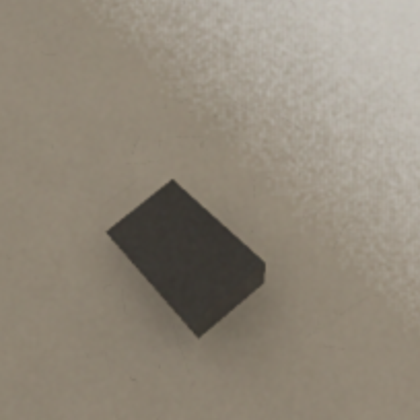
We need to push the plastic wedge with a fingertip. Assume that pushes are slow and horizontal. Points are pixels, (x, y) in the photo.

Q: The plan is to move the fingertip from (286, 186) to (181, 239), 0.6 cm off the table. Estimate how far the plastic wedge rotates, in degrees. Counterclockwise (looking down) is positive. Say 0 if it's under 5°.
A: 39
